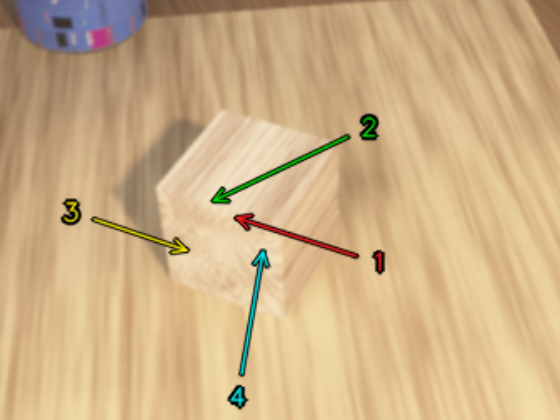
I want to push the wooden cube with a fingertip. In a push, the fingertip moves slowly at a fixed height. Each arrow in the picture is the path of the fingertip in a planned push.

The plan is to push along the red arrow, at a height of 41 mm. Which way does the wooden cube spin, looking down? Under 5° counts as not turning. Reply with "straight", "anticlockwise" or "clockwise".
clockwise
